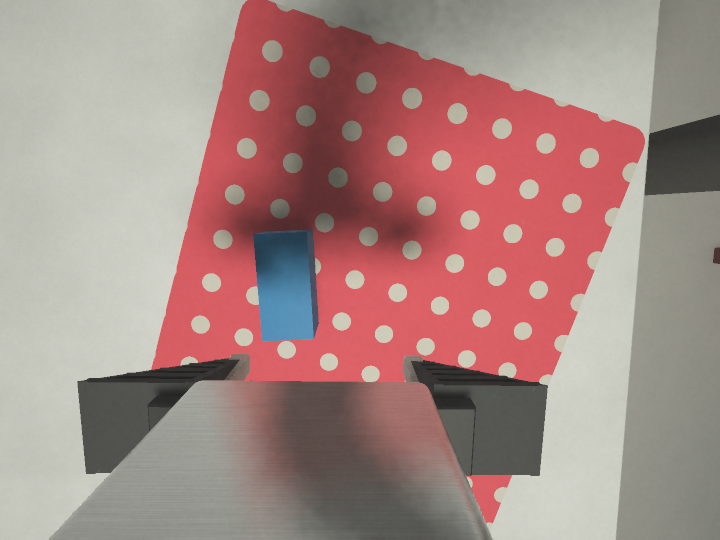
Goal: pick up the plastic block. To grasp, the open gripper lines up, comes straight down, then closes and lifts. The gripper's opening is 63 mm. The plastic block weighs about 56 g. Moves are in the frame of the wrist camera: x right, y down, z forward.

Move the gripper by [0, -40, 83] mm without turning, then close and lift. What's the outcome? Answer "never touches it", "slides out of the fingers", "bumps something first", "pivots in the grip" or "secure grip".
bumps something first

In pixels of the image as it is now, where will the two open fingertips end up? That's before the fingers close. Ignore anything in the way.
[288, 266] and [388, 267]
